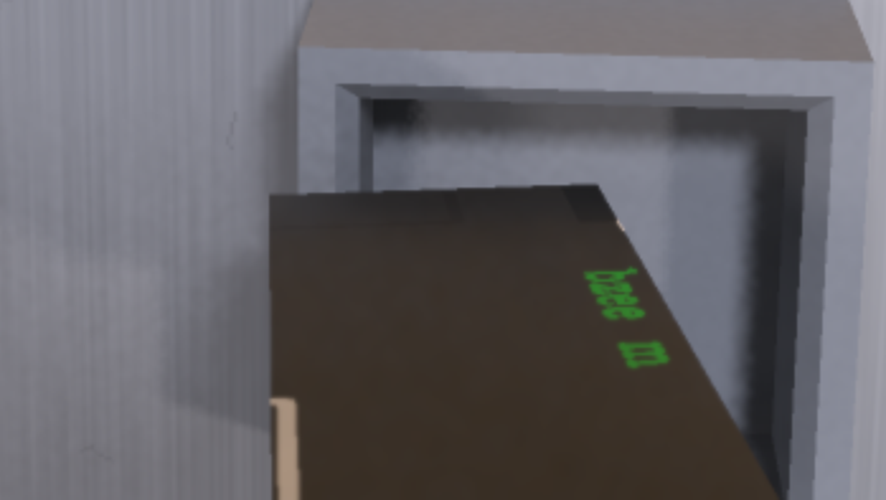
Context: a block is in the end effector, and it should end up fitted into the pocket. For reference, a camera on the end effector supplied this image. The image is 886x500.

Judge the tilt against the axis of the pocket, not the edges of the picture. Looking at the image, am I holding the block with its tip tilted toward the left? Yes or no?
Yes
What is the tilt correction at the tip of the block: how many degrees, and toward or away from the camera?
8° toward the camera
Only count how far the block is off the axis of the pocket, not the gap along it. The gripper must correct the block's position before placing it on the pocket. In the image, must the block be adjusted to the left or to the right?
To the right
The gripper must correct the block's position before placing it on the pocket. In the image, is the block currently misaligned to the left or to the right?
To the left
